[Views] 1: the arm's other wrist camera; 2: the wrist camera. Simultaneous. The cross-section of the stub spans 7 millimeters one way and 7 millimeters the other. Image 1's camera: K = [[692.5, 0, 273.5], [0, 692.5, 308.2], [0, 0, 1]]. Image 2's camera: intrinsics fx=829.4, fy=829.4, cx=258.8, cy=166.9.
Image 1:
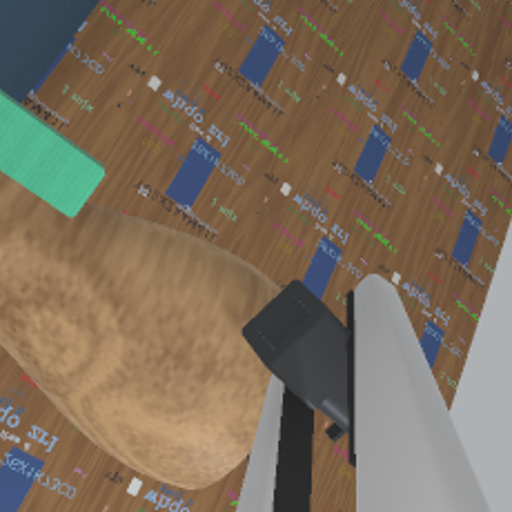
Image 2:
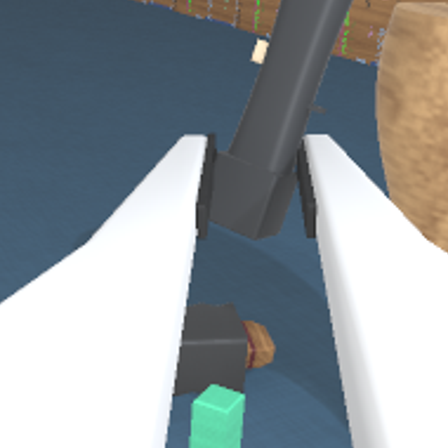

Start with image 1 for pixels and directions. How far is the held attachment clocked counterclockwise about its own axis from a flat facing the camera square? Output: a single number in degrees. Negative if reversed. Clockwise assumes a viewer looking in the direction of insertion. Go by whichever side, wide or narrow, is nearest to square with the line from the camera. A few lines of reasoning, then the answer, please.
Across its leading end, its midline runs from (252, 348) to (312, 292)
Square to the camera, that would run from (252, 349) to (311, 291)
So it's rolled about 1° counterclockwise
Answer: 1
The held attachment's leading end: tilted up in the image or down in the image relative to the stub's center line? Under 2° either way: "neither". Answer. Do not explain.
up
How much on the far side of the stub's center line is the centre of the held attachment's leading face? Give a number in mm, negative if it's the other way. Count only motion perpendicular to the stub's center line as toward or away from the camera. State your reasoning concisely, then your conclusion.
Image 1: leading end at (282, 320), stub at (90, 192)
Image 2: leading end at (238, 225), stub at (219, 396)
Let g be the gap along the axis, d the offset away from image 1's camera, and s the offset downward in image 1
s ≈ -0.8 mm
In image 1 it looks 31.7 mm out along the axis: 1.0 g - 0.08 d = 31.7
In image 2 it looks 28.9 mm out along the axis: 0.85 g + 0.45 d - 0.27 s = 28.9
Solving: g = 32.0 mm, d = 3.4 mm
Answer: 3.4
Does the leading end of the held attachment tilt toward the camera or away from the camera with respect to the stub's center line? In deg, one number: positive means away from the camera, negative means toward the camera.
-13
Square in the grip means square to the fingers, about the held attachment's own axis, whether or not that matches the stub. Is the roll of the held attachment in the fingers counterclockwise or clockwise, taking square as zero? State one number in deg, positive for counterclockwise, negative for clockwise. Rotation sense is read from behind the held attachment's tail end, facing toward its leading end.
-23
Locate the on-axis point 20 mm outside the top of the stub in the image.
(218, 282)
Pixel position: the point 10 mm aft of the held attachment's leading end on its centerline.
(319, 358)
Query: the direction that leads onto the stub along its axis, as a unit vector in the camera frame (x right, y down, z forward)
[-0.75, -0.54, -0.37]
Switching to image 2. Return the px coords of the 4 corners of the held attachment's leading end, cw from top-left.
(194, 215), (222, 210), (280, 234), (256, 241)
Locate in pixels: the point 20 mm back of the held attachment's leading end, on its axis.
(275, 116)
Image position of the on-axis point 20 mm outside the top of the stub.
(227, 295)
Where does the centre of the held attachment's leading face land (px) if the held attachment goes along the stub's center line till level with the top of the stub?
(224, 387)
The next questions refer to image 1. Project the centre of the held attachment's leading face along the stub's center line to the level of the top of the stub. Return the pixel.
(92, 185)
